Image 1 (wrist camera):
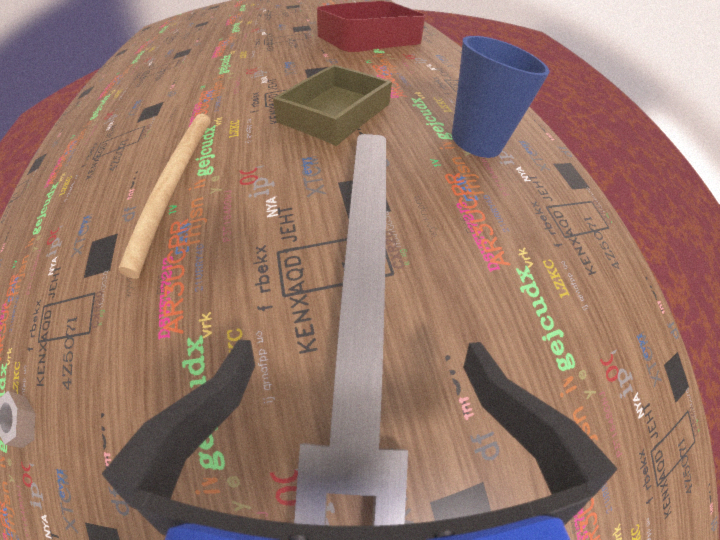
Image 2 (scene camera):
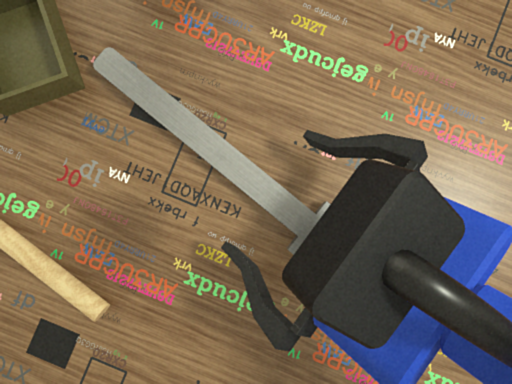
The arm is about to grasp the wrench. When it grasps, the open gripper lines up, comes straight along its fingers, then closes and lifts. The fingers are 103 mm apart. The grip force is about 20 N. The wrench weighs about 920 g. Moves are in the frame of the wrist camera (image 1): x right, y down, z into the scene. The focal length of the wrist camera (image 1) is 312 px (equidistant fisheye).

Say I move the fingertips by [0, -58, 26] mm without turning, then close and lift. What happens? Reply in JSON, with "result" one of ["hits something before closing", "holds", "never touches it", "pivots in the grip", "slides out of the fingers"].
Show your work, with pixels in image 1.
Open fingertips: [267, 237] and [453, 241]
Their height above the table: 40 mm
Way in: clear.
Between the pads: nothing. They close 25 mm to the side of it.
Answer: {"result": "never touches it"}

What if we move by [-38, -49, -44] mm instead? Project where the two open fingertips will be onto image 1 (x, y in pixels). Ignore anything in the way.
[126, 246] and [403, 247]

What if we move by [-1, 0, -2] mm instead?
[250, 354] and [465, 356]

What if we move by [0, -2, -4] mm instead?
[250, 352] and [469, 354]

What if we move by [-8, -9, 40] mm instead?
[262, 321] and [433, 324]
